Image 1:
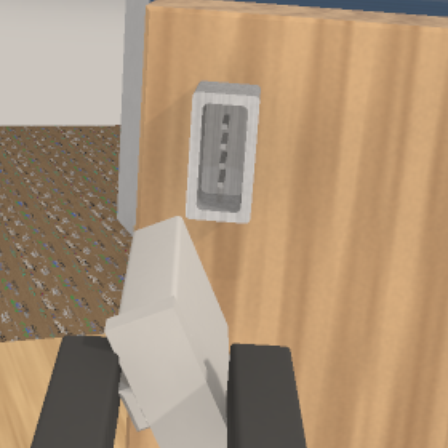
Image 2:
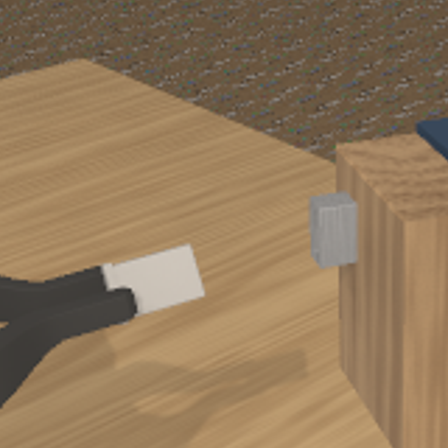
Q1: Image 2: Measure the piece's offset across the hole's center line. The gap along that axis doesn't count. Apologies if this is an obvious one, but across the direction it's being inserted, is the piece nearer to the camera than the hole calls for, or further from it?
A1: further
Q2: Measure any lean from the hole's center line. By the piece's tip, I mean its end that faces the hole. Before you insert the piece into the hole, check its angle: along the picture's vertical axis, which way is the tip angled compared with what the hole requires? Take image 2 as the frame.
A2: Up
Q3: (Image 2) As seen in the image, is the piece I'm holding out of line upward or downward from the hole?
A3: downward
